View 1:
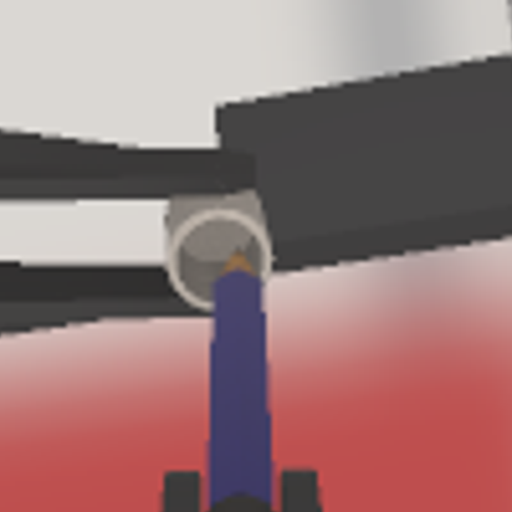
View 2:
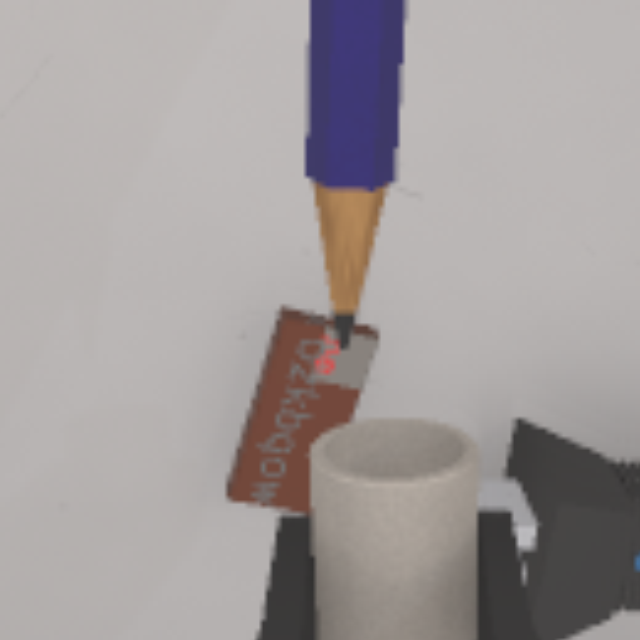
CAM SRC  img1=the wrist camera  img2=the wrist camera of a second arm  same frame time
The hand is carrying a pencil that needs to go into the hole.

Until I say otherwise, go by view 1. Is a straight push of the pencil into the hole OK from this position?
No. Tilt the pencil's back end 4 deg to the right and 4 deg nearer to the camera, pivoting on its leading end. Move the pencil 3.4 mm to the left and 5.0 mm further from the camera. Then push it straight in.
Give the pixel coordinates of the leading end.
(237, 250)
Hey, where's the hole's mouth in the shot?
(219, 261)
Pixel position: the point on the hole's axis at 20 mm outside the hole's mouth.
(225, 299)
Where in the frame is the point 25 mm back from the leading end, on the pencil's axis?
(238, 310)
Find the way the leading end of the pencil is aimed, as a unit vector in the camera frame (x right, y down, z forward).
[0.01, -0.53, 0.85]
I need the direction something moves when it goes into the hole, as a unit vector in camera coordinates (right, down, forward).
[-0.04, -0.47, 0.88]
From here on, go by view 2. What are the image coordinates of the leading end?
(343, 349)
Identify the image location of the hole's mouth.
(394, 448)
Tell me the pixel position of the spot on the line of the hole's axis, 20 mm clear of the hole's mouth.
(391, 272)
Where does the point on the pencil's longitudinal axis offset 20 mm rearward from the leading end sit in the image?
(351, 165)
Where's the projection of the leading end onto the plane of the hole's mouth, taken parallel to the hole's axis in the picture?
(346, 439)
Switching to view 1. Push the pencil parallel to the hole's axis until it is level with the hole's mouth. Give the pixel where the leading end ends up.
(234, 231)
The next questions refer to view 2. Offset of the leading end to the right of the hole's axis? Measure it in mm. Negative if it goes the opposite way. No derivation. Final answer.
-5.3
